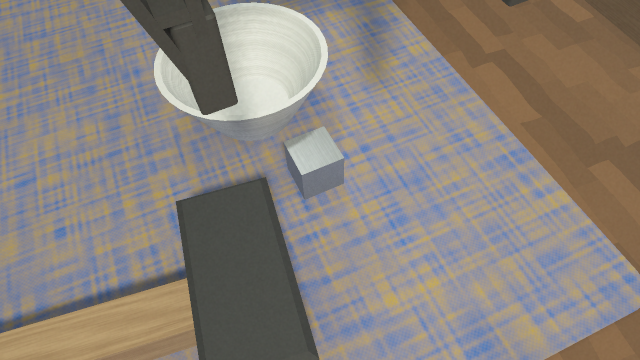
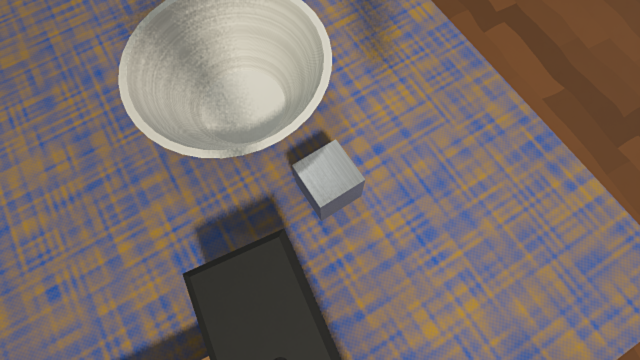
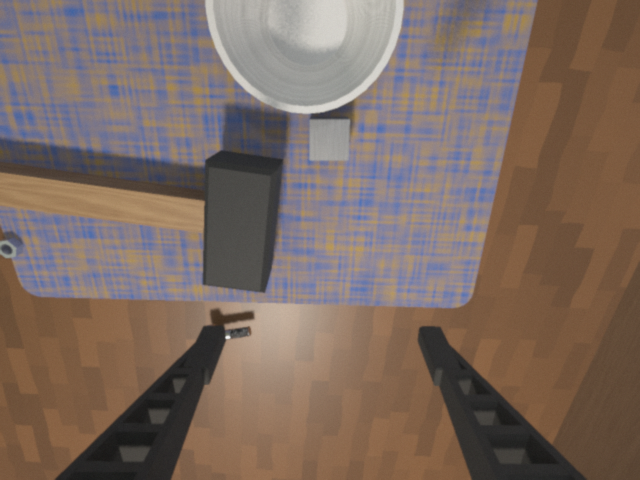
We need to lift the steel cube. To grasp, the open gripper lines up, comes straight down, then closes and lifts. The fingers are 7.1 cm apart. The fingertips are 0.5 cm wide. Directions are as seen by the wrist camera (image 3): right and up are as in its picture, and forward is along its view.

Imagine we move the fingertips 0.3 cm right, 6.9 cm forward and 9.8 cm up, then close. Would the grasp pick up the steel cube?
No

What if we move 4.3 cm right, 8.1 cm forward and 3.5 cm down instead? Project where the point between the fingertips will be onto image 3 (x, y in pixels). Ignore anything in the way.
(393, 358)

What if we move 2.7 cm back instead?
(322, 357)

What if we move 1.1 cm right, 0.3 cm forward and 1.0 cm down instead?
(349, 358)

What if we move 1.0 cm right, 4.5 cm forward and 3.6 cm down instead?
(341, 382)
